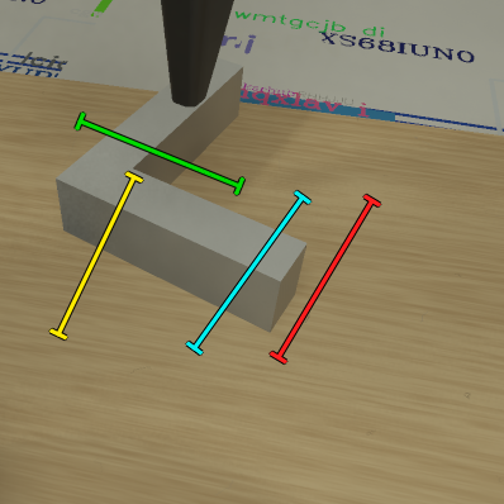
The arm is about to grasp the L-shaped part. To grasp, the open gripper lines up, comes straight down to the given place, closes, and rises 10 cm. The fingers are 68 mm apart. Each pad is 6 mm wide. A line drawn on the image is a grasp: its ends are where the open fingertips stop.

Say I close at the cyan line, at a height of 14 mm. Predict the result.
It's held firmly, and lifts cleanly.
